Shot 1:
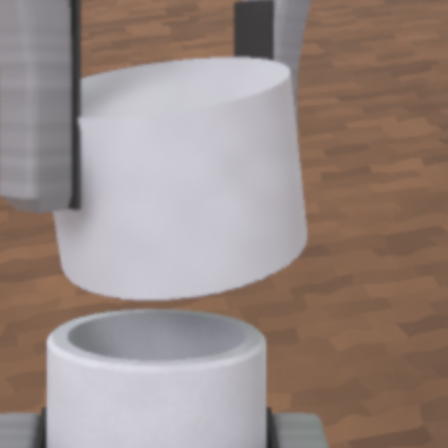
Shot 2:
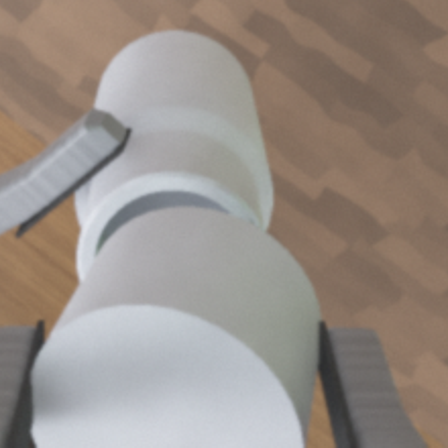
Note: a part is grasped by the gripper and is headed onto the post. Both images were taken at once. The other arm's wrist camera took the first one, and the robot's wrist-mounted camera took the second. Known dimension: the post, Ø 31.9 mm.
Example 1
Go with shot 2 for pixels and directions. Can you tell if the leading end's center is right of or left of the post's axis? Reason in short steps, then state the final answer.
Leading end at (201, 314), post at (173, 263)
Gap along the axis ≈ 12.4 mm
Pushed straight on, it lands at (199, 270)
Its miss has a component of 26.8 px right
Scale that way ≈ 6.05 px/mm
Offset = 26.8 / 6.05 = 4.4 mm
So: right

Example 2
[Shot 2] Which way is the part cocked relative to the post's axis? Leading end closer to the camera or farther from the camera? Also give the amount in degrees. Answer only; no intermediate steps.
3° closer

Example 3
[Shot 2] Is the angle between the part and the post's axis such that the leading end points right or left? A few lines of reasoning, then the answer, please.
Leading end at (201, 314)
20 mm back along its center line: (169, 405)
If it were straight, that would be at (205, 401)
The difference has a component of 35.9 px left
At about 7.58 px/mm, that's 35.9 / 7.58 = 4.7 mm
Its rear end leans asin(4.7 / 20) = 14° that way, so its leading end points right
So: right

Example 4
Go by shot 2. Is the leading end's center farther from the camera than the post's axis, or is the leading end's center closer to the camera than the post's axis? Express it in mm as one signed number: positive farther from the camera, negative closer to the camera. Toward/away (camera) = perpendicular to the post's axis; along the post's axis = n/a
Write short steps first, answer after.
Shot 2: leading end at (201, 314), post at (173, 263)
Shot 1: leading end at (184, 246), post at (156, 334)
Let g be the gap along the axis, d the offset away from shot 2's camera, and s the offset to the right in shot 2
s ≈ 4.4 mm
In shot 2 it looks 7.3 mm out along the axis: 0.5 g + 0.87 d - 0.02 s = 7.3
In shot 1 it looks 12.6 mm out along the axis: 0.97 g - 0.18 d + 0.19 s = 12.6
Solving: g = 12.4 mm, d = 1.4 mm
So: 1.4
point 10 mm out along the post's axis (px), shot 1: (156, 265)
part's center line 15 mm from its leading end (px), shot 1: (171, 149)
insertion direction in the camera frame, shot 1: [0.00, 1.00, 0.00]
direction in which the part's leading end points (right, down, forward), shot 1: [0.13, 0.97, 0.20]
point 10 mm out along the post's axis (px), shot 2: (172, 296)
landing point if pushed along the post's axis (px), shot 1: (184, 330)

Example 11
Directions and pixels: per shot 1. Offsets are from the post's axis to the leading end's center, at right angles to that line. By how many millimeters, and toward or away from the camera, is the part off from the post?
2.3 mm away from the camera.

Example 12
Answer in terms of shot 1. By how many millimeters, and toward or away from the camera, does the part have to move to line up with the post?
2.3 mm toward the camera.
